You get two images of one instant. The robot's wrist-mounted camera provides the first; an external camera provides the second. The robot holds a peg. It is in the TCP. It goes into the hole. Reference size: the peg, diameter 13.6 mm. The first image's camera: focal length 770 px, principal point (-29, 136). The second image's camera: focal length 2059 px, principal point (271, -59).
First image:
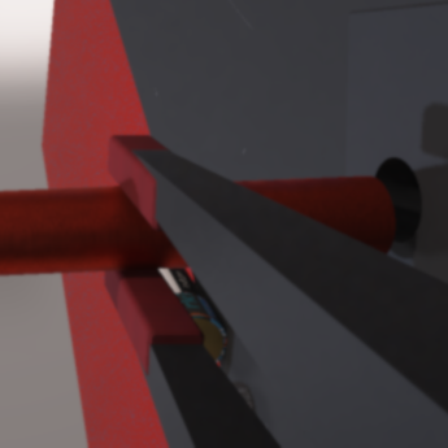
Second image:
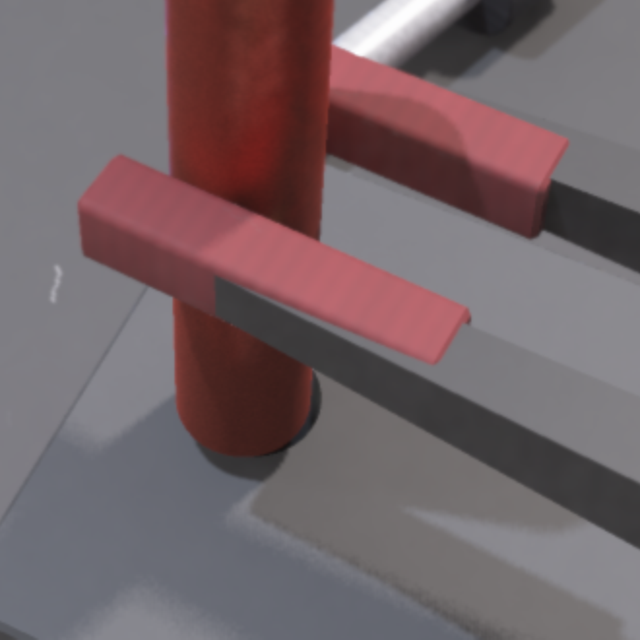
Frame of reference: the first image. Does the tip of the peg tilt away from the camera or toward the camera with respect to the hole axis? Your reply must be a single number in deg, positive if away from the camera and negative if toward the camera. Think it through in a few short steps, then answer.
If it were straight, the peg would be seen about 61° from end-on
It's seen about 61° from end-on
Its rear end leans 61 - 61 = 0°
Answer: 0
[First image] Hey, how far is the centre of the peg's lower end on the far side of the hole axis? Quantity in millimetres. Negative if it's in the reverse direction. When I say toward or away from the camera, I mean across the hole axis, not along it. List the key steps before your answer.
The first image: tip at (371, 217), hole at (395, 199)
The second image: tip at (243, 396), hole at (254, 396)
Let g be the gap along the axis, d the offset away from the first image's camera, and s the offset downward in the first image
s ≈ 2.7 mm
In the first image it looks 3.8 mm out along the axis: 0.86 g + 0.5 d - 0.01 s = 3.8
In the second image it looks -1.1 mm across the axis (right is positive): -0.98 d - 0.2 s = -1.1
Solving: g = 4.1 mm, d = 0.6 mm
Answer: 0.6
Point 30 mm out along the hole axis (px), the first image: (213, 206)
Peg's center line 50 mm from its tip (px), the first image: (66, 230)
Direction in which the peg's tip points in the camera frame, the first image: [1.00, -0.04, 0.03]
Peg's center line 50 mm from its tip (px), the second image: (248, 76)
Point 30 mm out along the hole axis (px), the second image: (259, 222)
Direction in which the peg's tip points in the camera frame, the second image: [-0.02, 0.69, 0.72]
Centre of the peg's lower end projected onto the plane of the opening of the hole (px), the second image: (242, 417)
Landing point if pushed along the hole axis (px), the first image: (395, 216)
